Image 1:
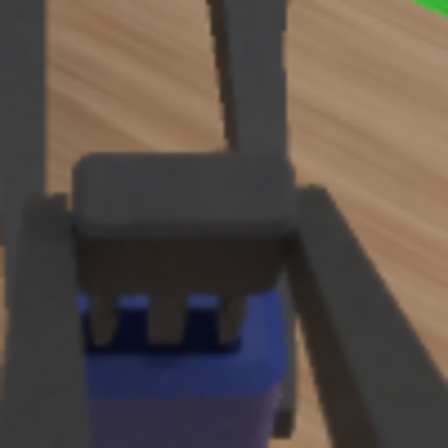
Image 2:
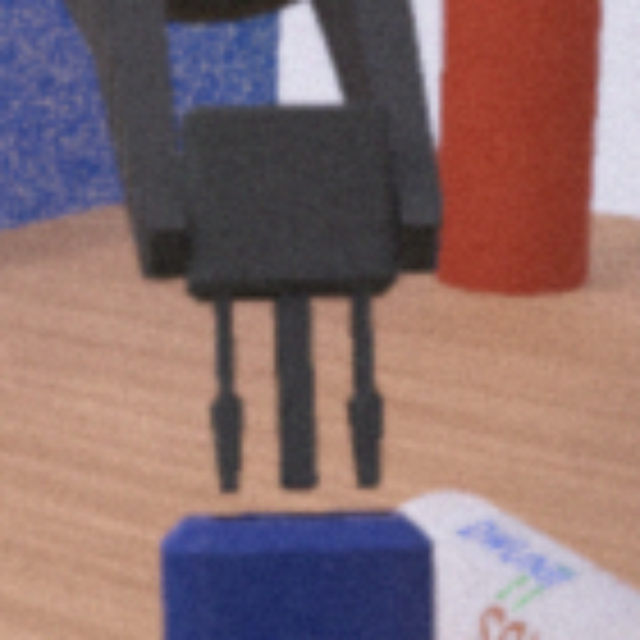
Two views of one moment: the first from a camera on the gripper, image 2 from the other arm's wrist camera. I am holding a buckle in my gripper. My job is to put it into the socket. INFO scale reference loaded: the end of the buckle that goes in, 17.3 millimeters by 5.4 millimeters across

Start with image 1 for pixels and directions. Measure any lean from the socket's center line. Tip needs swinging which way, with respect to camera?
Toward the camera.
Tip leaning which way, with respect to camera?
Away from the camera.
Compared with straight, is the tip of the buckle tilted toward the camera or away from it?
The tip is tilted 7.9° away from the camera.
